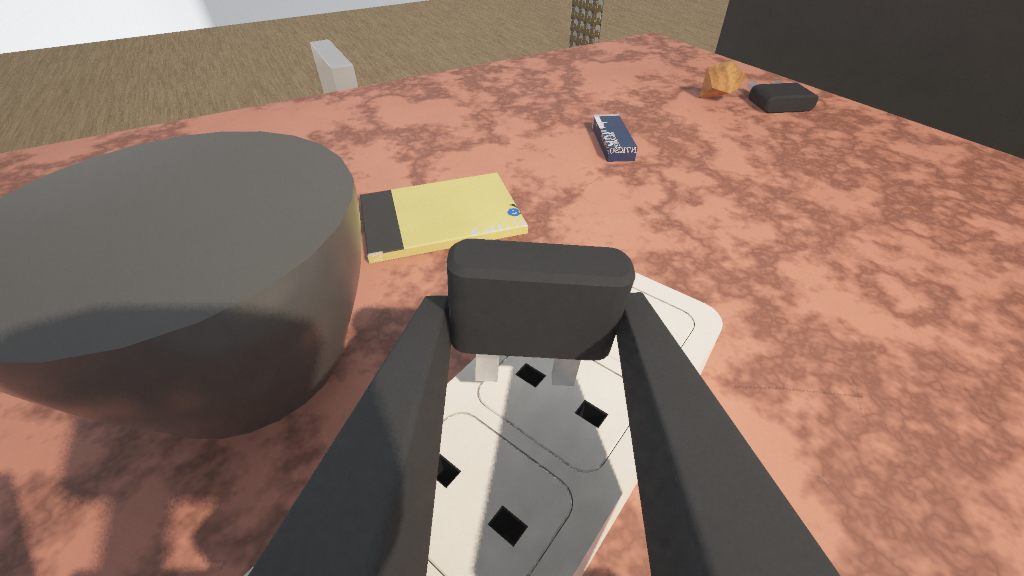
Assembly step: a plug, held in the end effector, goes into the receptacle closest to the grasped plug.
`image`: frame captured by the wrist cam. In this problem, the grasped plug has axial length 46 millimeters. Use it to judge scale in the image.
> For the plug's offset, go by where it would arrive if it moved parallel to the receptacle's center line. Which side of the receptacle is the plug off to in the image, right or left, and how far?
Left, 10.7 mm
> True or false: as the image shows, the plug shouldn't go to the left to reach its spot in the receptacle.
True
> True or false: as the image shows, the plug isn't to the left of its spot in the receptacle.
False
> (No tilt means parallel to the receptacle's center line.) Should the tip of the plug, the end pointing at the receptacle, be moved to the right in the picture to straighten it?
Yes
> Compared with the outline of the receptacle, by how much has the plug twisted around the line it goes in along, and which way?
Anticlockwise, 37°.
